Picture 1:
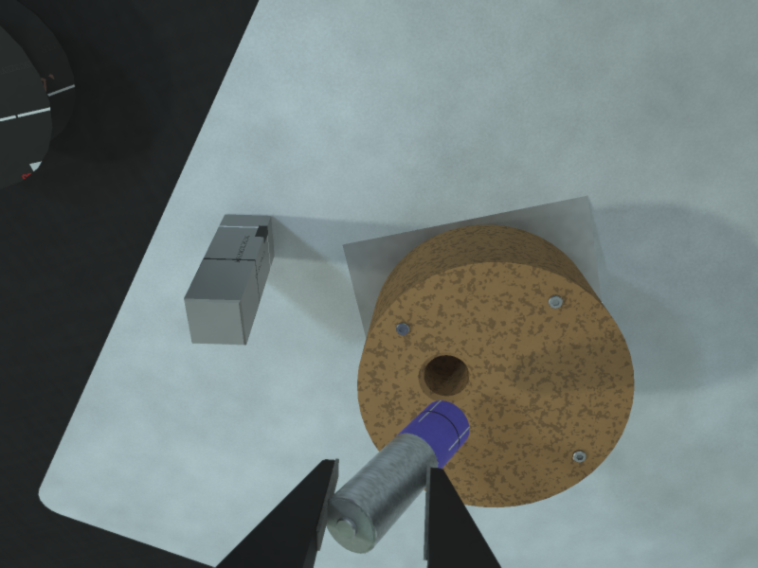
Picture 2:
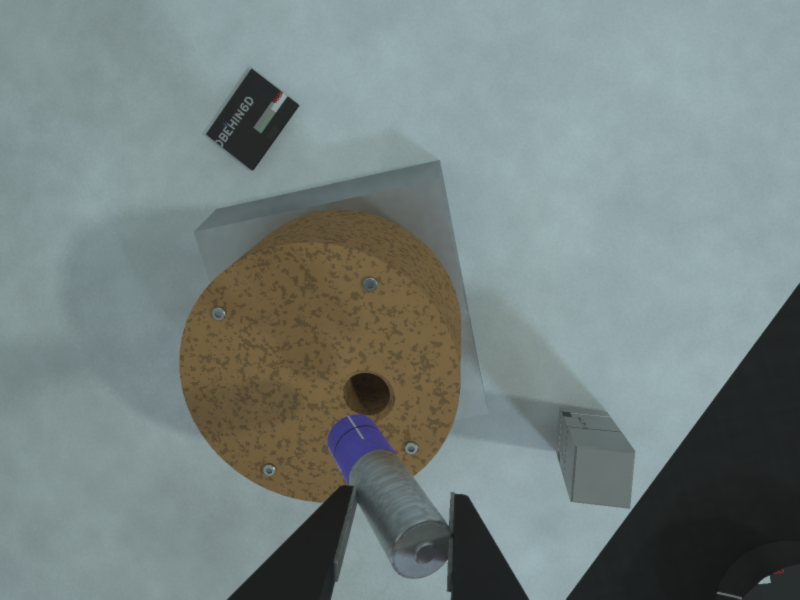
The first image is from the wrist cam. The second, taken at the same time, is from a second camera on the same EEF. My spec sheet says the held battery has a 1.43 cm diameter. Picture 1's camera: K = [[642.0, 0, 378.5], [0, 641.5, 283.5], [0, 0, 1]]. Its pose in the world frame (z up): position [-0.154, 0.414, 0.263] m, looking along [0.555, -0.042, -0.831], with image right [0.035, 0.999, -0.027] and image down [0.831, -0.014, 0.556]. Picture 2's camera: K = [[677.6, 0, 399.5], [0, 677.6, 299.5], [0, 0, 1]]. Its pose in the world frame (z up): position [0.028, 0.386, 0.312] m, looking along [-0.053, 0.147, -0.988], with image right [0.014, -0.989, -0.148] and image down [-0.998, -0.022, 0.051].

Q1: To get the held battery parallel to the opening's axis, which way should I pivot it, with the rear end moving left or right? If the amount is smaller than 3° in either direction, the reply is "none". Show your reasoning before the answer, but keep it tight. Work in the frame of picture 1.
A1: Tip at (446, 423)
50 mm back along its center line: (348, 525)
If it were straight, that would be at (449, 546)
The difference has a component of 102.0 px left
At about 4.63 px/mm, that's 102.0 / 4.63 = 22.0 mm
Its rear end leans asin(22.0 / 50) = 26° that way, so its tip points right
=> right

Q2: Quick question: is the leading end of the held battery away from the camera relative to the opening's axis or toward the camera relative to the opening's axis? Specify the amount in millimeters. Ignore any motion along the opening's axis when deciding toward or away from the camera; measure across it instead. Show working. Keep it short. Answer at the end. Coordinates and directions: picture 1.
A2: Picture 1: tip at (446, 423), opening at (446, 378)
Picture 2: tip at (352, 437), opening at (365, 396)
Let g be the gap along the axis, d the offset away from picture 1's camera, and s the offset to the right in picture 1
s ≈ -0.1 mm
In picture 1 it looks 12.6 mm out along the axis: 0.45 g + 0.89 d = 12.6
In picture 2 it looks 11.6 mm out along the axis: 0.47 g - 0.84 d + 0.29 s = 11.6
Solving: g = 26.3 mm, d = 0.9 mm
=> 0.9 mm away

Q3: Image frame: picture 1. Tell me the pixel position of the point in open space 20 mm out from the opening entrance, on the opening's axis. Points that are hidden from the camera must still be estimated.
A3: (447, 409)

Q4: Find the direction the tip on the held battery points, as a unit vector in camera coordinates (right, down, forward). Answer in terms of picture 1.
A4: [0.52, -0.28, 0.81]

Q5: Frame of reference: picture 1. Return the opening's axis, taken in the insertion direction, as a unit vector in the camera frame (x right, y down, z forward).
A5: [0.09, -0.32, 0.94]

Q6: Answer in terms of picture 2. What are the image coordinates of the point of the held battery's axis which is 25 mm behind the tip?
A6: (383, 486)

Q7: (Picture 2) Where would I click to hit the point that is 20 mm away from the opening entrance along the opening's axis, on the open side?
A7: (355, 428)

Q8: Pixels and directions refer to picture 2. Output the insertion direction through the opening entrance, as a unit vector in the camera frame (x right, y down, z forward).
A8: [0.09, -0.32, 0.94]

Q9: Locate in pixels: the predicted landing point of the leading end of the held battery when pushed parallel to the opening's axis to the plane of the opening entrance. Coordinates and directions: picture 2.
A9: (365, 394)

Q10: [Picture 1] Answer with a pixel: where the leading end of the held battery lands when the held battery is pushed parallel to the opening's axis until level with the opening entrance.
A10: (446, 380)
